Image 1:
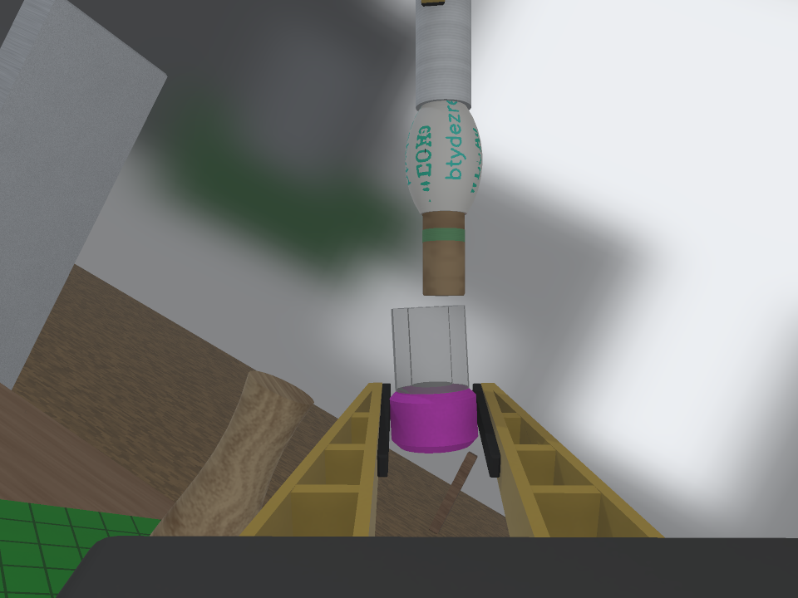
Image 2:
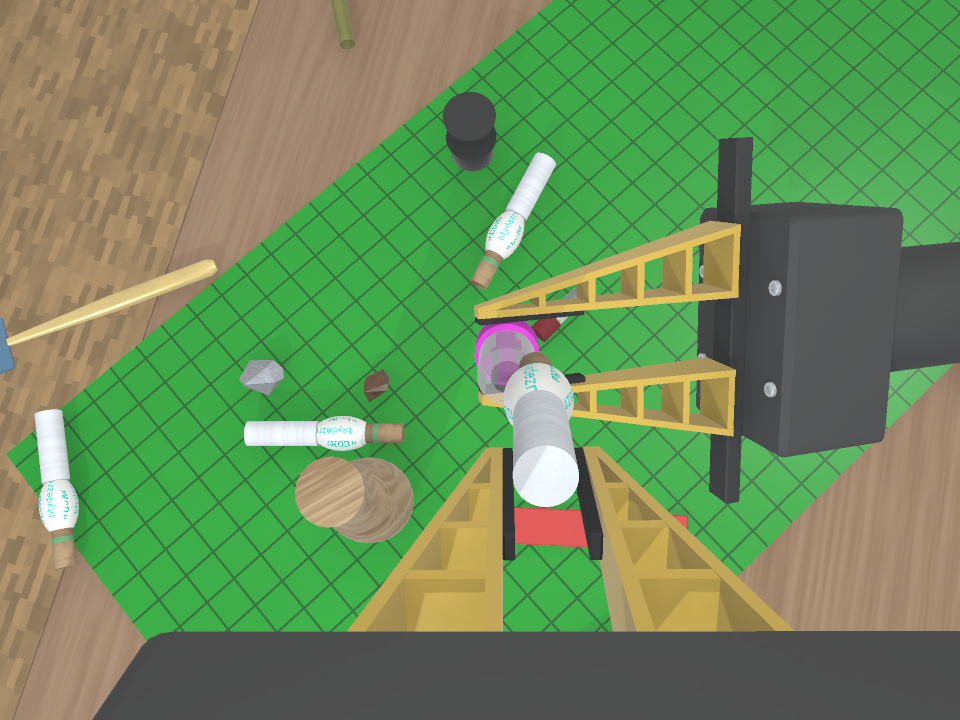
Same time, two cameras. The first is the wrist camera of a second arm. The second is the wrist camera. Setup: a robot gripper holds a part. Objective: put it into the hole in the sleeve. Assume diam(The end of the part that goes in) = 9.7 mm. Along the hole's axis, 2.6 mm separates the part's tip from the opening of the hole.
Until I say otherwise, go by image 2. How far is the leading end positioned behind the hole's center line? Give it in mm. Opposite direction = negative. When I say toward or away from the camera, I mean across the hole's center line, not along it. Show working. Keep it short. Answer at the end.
Image 2: leading end at (535, 367), hole at (507, 377)
Image 1: leading end at (443, 295), hole at (427, 307)
Let g be the gap along the axis, d the offset away from image 2's camera, and s the offset to the right in image 2
s ≈ 8.3 mm
In image 2 it looks -2.6 mm out along the axis: 0.32 g + 0.94 d - 0.05 s = -2.6
In image 1 it looks 2.4 mm out along the axis: 1.0 g - 0.01 s = 2.4
Solving: g = 2.5 mm, d = -3.2 mm
Final answer: -3.2
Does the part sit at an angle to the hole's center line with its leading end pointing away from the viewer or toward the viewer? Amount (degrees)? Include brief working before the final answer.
If it were straight, the part would be seen about 18° from end-on
It's seen about 15° from end-on
Its tail end leans 18 - 15 = 3° toward the viewer, so its leading end points away from the viewer
Final answer: Away, 3°
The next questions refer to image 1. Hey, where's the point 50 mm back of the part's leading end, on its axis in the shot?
(443, 78)
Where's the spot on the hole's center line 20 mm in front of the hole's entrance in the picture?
(423, 224)
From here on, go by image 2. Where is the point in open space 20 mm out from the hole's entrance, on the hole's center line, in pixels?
(507, 400)
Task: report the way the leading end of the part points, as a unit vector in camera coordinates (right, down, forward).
[0.04, -0.25, 0.97]
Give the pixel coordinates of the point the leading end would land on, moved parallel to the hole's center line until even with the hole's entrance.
(534, 365)
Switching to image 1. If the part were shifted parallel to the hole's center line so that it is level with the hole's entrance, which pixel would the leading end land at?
(444, 306)
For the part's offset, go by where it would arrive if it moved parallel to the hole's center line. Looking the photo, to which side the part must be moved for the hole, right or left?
Left
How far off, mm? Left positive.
-3.8 mm
